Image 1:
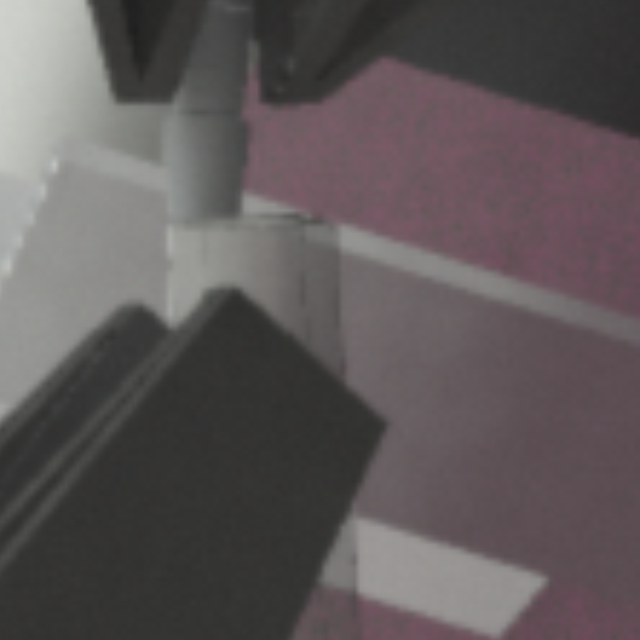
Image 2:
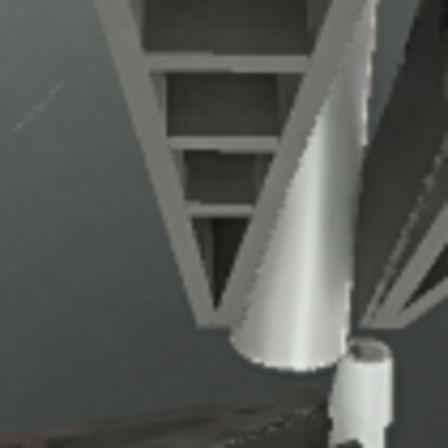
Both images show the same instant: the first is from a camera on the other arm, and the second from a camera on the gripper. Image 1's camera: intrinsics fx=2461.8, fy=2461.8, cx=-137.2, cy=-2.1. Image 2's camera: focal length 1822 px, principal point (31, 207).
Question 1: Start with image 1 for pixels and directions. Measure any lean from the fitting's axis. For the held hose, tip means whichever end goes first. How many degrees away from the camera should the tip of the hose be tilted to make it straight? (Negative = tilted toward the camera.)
3°

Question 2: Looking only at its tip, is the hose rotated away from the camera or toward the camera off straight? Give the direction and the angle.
Toward the camera, 3°

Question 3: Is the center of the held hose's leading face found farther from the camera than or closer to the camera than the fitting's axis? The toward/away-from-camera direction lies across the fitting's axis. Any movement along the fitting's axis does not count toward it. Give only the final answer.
Closer

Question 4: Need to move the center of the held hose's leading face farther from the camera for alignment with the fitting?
Yes
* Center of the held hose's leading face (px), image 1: (251, 222)
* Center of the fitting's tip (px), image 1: (204, 225)
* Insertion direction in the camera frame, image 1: [0.07, -0.97, 0.23]
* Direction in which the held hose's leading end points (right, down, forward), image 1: [-0.02, -0.98, 0.19]
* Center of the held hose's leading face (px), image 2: (287, 345)
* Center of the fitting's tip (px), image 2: (365, 351)
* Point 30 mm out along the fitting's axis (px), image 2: (395, 49)
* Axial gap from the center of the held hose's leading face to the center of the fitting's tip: 1 mm
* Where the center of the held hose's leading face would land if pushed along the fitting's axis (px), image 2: (287, 351)
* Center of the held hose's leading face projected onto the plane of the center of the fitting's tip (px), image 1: (251, 212)
